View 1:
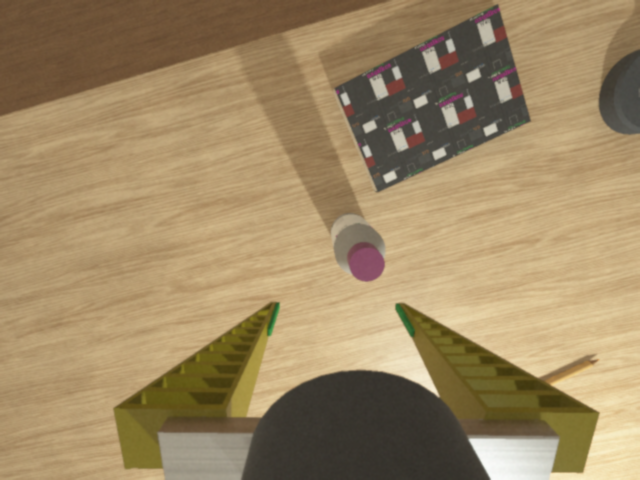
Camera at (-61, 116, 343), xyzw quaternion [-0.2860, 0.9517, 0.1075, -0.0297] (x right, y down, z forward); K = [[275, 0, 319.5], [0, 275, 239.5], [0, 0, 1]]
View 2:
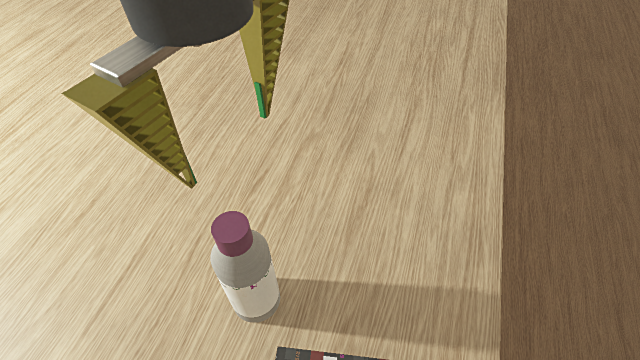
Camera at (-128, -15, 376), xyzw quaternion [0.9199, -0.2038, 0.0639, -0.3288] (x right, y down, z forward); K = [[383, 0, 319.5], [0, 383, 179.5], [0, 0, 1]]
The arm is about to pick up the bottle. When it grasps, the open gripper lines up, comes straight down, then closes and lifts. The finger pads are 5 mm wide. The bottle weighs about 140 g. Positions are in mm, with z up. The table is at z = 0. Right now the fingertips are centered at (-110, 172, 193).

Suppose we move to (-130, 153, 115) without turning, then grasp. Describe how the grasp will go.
It's held firmly, and lifts cleanly.

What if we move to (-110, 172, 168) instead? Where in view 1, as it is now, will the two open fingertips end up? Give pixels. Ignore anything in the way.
(285, 288) and (385, 289)

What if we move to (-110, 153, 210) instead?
(293, 290) and (425, 291)
